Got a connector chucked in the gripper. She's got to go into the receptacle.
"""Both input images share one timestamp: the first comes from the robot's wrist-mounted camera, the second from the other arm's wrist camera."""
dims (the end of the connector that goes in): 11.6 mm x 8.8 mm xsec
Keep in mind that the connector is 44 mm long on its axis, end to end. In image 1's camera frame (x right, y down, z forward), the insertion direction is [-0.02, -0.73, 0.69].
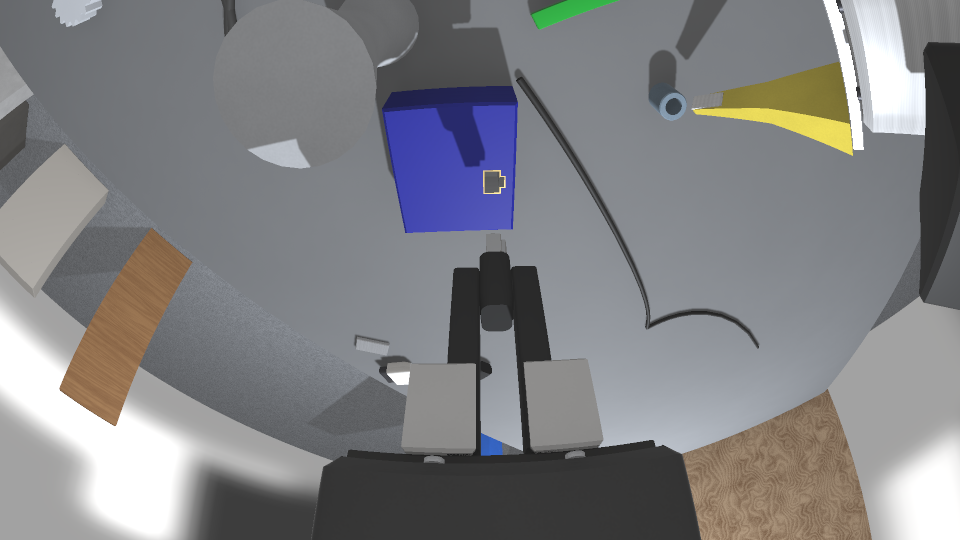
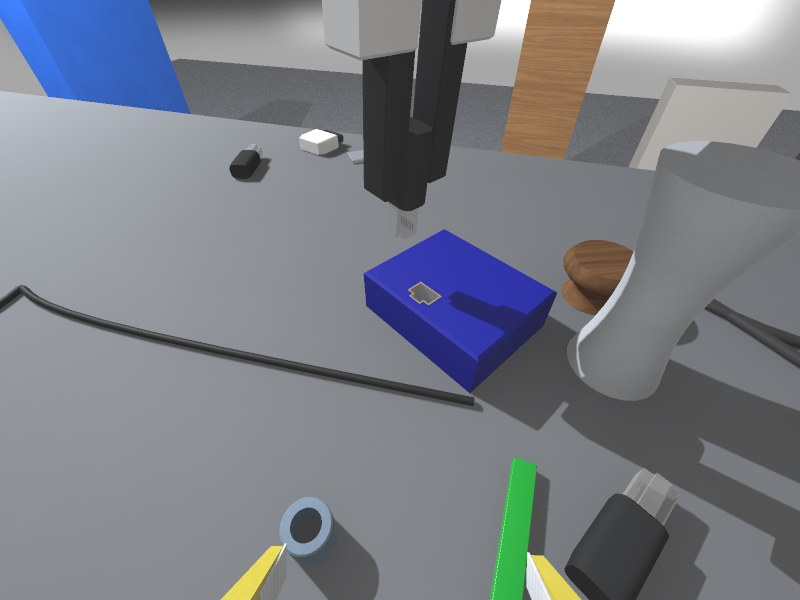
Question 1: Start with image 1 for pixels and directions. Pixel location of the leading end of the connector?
(493, 243)
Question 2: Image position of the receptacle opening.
(492, 182)
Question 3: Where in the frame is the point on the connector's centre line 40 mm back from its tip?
(496, 310)
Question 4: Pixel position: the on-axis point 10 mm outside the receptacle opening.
(493, 194)
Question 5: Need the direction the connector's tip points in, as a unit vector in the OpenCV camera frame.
[0.00, -0.68, 0.74]
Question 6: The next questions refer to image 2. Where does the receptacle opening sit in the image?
(424, 293)
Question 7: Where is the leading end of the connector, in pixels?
(401, 230)
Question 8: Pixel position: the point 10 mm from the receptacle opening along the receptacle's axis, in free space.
(425, 276)
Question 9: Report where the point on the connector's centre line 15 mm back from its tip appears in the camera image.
(403, 199)
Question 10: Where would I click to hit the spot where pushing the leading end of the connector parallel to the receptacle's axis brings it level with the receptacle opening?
(400, 274)
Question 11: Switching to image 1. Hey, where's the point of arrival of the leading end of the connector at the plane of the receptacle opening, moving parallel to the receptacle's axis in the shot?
(490, 210)
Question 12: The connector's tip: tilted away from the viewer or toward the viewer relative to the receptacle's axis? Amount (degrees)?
away, 4°
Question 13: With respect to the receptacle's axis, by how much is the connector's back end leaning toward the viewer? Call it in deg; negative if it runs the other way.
+4
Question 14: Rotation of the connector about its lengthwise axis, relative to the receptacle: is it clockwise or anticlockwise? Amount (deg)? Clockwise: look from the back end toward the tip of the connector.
0°
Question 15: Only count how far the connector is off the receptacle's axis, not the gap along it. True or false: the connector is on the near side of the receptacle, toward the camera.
False
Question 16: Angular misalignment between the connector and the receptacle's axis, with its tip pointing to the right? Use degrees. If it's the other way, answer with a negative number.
+1
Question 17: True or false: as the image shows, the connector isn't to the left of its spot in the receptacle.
False
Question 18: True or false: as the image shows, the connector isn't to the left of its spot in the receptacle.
False
